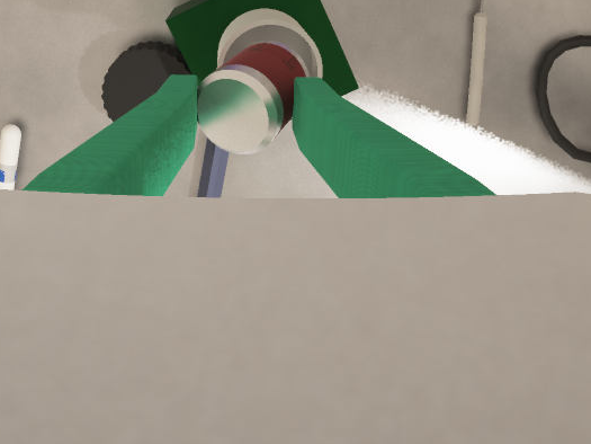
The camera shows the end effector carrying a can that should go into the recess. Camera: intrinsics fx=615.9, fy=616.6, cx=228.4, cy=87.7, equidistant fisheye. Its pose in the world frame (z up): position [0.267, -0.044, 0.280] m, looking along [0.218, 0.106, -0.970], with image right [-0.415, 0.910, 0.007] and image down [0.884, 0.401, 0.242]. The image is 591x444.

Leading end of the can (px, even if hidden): [274, 77]
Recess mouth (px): [270, 72]
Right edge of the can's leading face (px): [306, 82]
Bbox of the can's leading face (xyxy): [243, 44, 306, 108]
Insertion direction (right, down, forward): [-0.01, -0.24, 0.97]
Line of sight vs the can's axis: 29.1°
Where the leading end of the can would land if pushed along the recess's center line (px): [272, 73]
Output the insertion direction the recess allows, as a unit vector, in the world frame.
[0.00, 0.00, -1.00]
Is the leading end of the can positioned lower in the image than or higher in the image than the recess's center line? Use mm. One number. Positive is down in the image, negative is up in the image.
+1
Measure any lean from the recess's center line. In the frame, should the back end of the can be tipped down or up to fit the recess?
up
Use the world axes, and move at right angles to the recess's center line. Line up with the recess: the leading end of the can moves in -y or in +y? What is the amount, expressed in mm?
-y, 1 mm
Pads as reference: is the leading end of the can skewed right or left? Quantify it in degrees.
Right, 25.2°
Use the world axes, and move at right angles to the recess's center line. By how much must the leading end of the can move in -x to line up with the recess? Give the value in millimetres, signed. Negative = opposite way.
0
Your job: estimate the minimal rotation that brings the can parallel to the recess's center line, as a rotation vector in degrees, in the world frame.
[-20, -18, 0]
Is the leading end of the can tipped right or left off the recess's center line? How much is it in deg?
Right, 25.3°
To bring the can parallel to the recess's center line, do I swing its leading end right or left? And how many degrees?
Left, 25.3°
